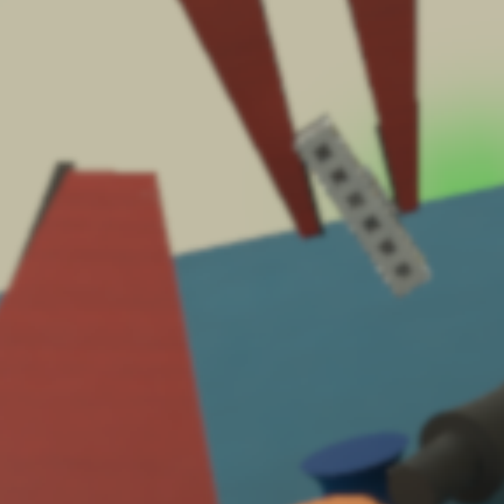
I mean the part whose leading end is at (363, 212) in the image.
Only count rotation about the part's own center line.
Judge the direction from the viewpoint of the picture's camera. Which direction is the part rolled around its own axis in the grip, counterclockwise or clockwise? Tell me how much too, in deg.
Counterclockwise, 20°
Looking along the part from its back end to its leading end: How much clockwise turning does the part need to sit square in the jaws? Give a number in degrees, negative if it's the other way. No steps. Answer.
-20
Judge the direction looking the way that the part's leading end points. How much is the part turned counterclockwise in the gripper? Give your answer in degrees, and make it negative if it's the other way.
-20
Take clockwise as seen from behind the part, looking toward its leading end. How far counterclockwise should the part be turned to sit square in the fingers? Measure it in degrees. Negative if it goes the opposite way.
20
